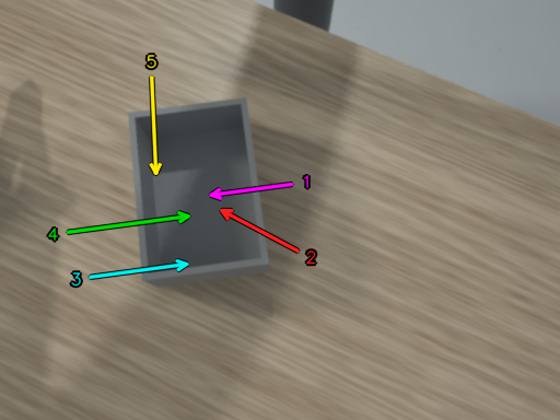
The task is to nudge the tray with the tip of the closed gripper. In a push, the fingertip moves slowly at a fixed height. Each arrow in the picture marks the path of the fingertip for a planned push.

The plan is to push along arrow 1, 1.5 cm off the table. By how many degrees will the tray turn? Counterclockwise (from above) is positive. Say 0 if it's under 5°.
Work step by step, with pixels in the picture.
The push goes from (291, 184) to (211, 194).
In the picture, it goes mostly left.
The center of mass is at (202, 196).
The push's line passes through the center of mass.
Pushing left, through the center of mass, slides it with almost no turn.
Answer: 0
